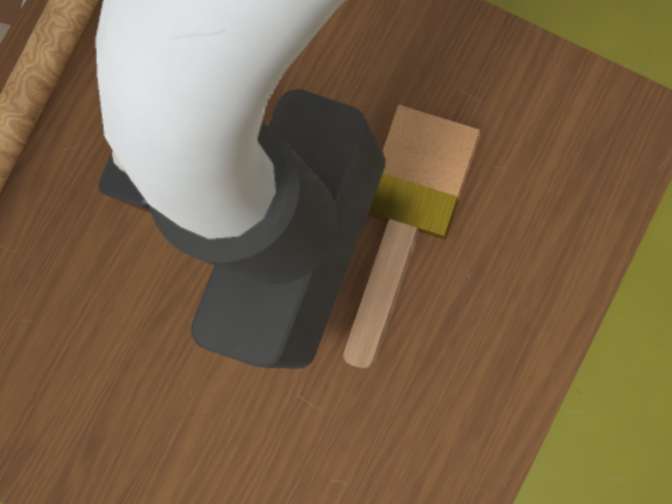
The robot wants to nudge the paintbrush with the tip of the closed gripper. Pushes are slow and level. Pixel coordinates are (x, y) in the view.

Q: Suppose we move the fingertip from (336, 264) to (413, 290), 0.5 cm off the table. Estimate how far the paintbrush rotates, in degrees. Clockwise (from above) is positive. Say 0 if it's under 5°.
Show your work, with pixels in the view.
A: In the view, it goes mostly right.
The center of mass is at (407, 215).
The push's line passes below the center of mass.
Pushing right, below the center of mass, turns it counterclockwise.
Answer: -23
